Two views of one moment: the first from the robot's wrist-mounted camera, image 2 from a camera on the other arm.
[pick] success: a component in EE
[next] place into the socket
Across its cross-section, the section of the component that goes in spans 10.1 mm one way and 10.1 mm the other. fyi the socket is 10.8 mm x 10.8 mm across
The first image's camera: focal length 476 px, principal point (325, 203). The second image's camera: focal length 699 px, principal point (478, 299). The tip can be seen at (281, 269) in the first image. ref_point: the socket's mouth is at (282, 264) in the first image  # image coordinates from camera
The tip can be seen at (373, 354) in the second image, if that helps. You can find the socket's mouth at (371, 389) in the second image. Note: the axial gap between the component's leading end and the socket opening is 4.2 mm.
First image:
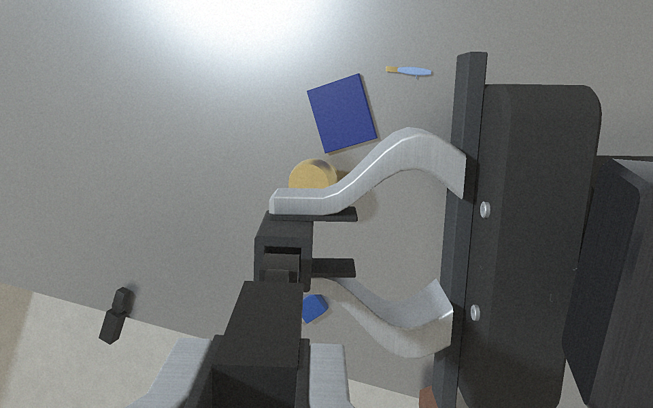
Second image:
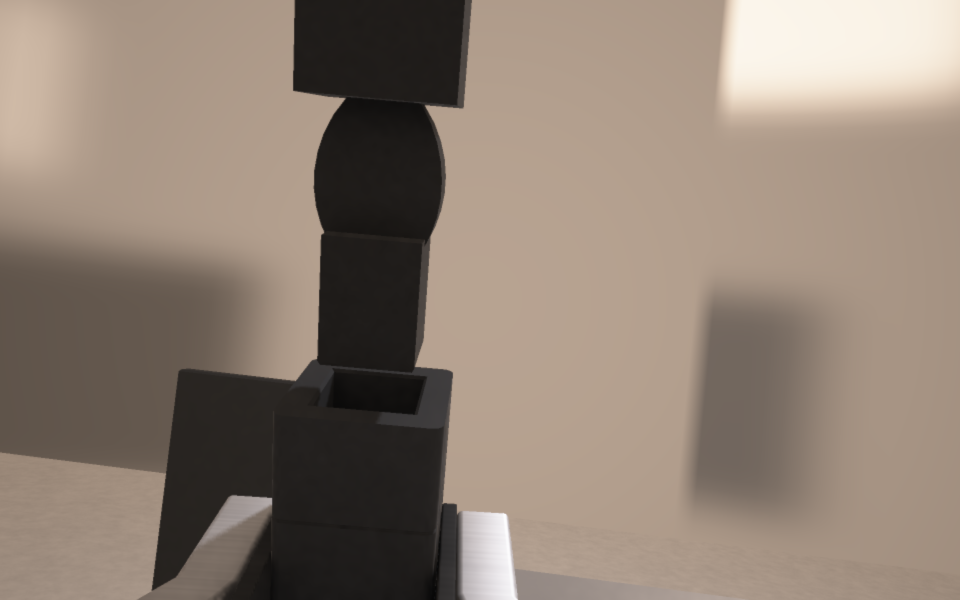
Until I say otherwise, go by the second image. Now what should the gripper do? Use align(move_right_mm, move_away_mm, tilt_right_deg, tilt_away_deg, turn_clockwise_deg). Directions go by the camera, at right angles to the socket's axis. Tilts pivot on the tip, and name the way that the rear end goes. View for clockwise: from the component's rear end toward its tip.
align(0.0, 0.0, 0, 0, 0)
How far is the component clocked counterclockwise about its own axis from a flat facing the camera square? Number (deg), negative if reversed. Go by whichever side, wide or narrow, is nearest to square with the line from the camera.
-8.6
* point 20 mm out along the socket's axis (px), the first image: (277, 291)
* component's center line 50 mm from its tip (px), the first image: (262, 365)
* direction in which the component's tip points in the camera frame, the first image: [-0.01, -0.23, 0.97]
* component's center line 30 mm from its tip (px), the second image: (387, 70)
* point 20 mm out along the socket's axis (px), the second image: (380, 212)
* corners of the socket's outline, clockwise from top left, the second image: (334, 369), (424, 377), (414, 413), (311, 404)
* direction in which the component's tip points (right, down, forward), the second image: [-0.08, 0.97, 0.24]
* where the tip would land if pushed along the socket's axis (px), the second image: (371, 389)
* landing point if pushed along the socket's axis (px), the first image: (282, 264)
